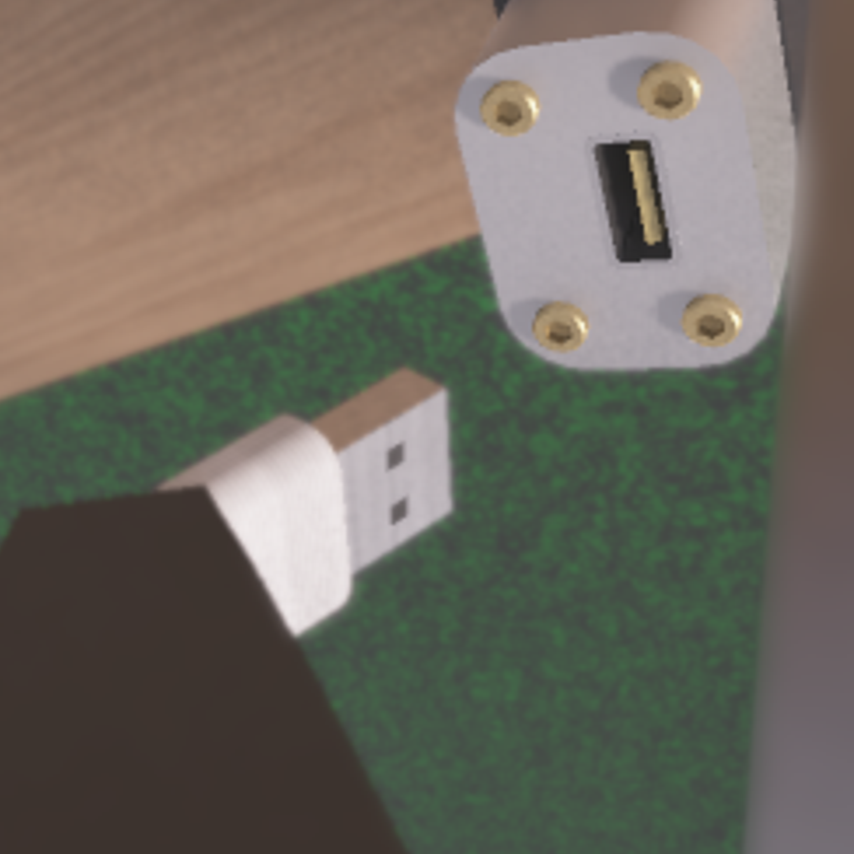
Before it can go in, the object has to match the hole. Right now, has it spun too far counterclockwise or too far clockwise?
clockwise
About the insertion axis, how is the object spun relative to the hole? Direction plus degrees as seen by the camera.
CW 9.9°
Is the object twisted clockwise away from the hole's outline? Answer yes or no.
Yes
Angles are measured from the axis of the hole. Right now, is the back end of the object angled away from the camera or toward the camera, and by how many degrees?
Away from the camera, 8.7 degrees
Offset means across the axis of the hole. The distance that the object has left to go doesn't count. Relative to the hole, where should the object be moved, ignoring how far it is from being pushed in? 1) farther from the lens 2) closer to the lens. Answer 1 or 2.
2
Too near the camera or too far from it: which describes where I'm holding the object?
Too far from it.
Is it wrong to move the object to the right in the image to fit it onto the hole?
No
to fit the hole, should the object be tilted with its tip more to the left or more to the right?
left
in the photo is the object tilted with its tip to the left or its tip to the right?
right
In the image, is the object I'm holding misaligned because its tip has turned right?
Yes
